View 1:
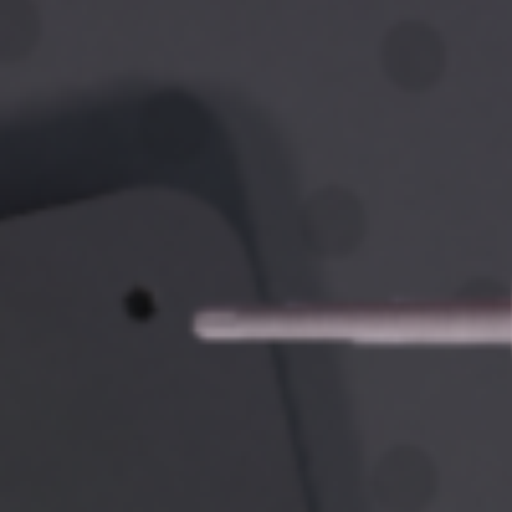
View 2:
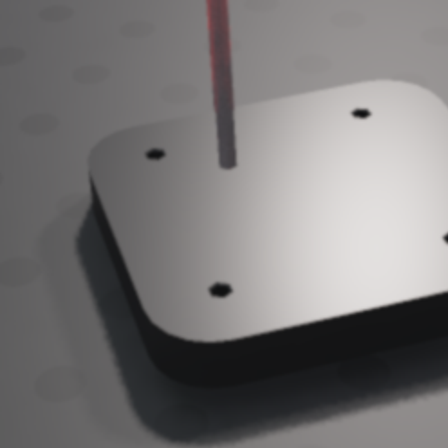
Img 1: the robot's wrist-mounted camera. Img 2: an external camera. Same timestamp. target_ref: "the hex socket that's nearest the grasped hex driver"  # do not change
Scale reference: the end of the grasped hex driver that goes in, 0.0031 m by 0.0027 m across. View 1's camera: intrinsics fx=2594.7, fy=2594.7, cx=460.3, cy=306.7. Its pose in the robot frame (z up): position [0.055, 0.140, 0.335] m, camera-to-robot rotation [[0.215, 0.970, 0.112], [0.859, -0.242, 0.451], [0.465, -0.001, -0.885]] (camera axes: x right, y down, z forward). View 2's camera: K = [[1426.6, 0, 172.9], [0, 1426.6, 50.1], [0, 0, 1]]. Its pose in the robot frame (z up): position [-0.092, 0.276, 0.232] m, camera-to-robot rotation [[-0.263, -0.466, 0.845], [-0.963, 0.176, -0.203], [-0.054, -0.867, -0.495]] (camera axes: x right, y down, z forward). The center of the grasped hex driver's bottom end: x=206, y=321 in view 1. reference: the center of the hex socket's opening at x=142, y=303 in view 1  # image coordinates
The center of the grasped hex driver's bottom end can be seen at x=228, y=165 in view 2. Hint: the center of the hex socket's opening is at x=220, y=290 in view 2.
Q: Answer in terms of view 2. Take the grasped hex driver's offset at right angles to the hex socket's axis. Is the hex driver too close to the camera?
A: No.
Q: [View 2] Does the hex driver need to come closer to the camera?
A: Yes.
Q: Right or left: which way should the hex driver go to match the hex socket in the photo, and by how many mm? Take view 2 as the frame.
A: Left, 2 mm
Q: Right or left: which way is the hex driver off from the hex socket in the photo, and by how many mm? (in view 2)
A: Right, 2 mm
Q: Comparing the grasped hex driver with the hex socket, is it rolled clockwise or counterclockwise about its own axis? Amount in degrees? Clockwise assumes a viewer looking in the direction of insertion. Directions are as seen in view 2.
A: Hard to tell from this view: probably between 43° clockwise and 9° clockwise. A closer look or another angle would help.
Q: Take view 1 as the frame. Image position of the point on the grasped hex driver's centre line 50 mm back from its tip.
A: x=468, y=319
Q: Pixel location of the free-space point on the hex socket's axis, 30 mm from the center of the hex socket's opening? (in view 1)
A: x=260, y=302
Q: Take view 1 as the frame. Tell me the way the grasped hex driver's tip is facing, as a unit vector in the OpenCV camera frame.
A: [-0.48, 0.01, 0.88]
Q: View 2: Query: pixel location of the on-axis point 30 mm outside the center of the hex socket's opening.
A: x=212, y=128
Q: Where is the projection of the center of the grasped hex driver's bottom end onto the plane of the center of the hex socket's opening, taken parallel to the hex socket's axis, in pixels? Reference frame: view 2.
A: x=233, y=281
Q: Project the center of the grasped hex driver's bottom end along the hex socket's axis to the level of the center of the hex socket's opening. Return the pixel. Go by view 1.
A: x=122, y=321
